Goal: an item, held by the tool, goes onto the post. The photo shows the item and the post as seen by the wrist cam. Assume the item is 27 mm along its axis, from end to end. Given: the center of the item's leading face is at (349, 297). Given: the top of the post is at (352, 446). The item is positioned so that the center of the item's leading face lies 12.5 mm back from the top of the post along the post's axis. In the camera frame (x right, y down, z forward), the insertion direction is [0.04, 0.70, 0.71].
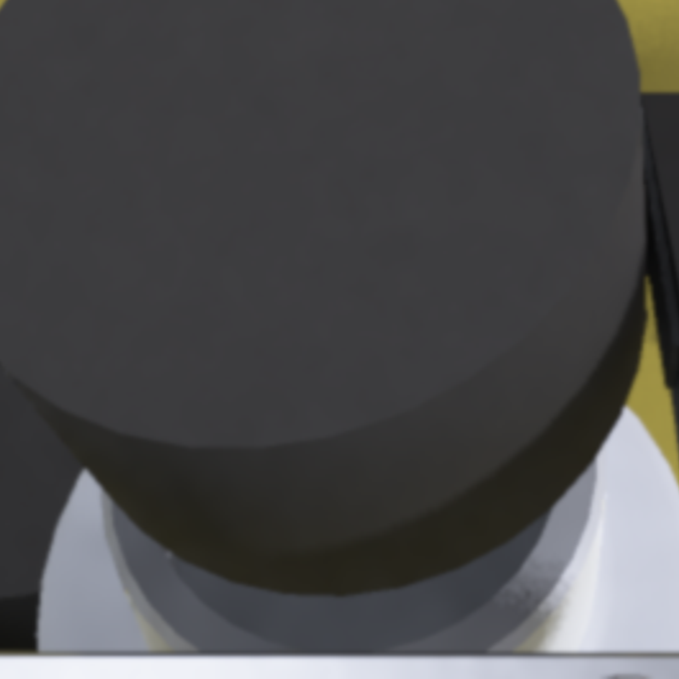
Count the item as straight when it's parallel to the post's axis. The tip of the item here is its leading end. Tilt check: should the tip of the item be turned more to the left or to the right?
left
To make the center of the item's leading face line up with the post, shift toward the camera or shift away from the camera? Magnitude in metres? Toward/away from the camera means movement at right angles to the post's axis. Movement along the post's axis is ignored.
0.0060 m toward
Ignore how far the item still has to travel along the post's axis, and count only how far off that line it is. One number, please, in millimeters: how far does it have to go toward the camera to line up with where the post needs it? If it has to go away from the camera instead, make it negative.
+6.0 mm
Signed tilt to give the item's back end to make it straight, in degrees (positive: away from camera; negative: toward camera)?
+6°
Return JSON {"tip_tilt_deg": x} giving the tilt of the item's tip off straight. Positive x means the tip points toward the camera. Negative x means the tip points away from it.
{"tip_tilt_deg": -6}
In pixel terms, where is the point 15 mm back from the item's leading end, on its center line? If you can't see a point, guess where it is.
(312, 198)
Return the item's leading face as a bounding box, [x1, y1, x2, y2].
[63, 62, 647, 596]
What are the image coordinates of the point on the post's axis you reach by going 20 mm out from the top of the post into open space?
(332, 307)
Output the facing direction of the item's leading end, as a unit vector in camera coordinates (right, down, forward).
[0.15, 0.60, 0.79]
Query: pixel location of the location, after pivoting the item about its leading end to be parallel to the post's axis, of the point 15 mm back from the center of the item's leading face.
(334, 177)
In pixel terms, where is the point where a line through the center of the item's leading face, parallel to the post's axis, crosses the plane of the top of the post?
(359, 382)
